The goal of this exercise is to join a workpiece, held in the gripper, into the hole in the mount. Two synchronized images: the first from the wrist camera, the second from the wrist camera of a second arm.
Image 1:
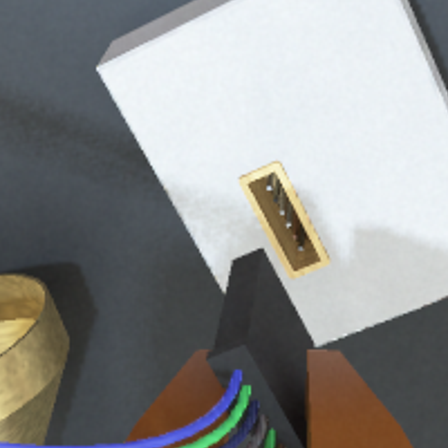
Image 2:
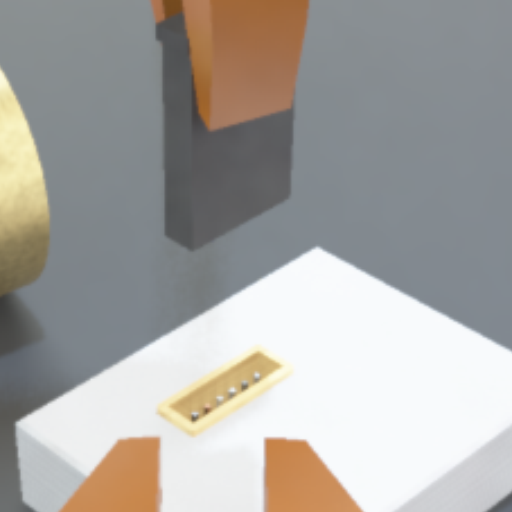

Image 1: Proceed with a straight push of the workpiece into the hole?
Yes. It's lined up and straight, so push it straight in.
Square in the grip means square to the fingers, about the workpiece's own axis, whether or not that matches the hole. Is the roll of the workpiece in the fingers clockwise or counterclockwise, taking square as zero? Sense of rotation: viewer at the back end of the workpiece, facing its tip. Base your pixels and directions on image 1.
Counterclockwise
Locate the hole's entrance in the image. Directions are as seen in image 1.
(284, 222)
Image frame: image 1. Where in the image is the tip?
(274, 301)
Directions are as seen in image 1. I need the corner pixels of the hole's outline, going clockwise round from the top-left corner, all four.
(246, 183), (275, 171), (321, 260), (293, 272)
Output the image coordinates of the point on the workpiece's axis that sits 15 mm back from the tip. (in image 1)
(267, 353)
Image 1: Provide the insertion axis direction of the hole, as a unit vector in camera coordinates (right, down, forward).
[0.10, -0.52, 0.85]
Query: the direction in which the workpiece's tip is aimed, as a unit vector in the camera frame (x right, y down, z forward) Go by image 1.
[0.10, -0.52, 0.85]
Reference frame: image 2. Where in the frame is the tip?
(228, 218)
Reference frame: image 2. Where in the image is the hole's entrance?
(226, 385)
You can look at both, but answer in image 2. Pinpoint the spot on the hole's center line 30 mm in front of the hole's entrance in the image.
(229, 204)
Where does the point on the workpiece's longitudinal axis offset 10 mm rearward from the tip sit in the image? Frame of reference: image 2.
(229, 150)
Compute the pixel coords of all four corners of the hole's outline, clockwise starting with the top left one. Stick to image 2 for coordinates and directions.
(167, 406), (258, 350), (284, 366), (193, 423)
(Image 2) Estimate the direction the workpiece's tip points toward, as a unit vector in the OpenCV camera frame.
[0.02, 0.76, 0.65]
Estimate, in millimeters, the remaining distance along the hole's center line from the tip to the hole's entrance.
27.8 mm
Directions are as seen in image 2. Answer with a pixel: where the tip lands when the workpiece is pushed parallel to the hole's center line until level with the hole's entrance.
(226, 386)
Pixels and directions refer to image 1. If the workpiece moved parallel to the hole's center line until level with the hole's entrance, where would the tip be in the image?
(284, 223)
